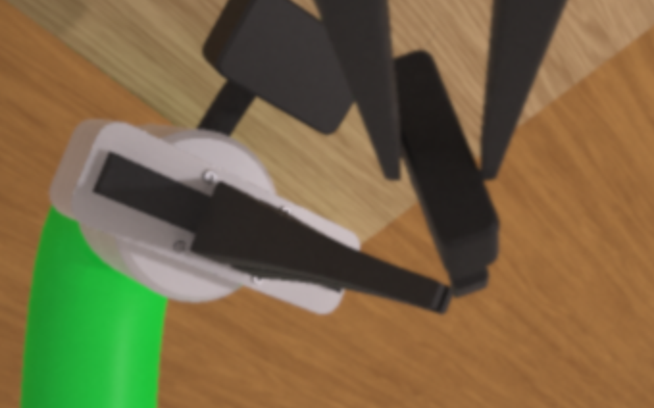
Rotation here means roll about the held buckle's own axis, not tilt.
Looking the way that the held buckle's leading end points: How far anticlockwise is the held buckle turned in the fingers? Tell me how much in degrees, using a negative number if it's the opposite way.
20
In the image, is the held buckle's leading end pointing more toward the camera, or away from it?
away
